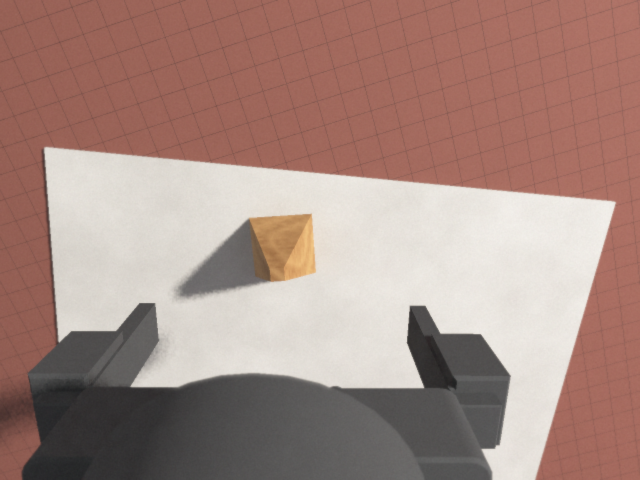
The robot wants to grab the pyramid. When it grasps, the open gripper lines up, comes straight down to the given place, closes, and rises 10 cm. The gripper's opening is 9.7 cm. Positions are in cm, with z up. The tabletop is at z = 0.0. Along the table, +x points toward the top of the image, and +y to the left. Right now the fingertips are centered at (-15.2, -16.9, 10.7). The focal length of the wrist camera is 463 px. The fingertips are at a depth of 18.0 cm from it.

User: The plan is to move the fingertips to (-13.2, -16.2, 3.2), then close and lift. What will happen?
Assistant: The fingers miss it, and close on air.

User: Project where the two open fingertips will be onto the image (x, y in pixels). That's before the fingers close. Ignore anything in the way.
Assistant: (185, 221) and (368, 223)

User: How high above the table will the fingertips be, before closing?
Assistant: 3.2 cm
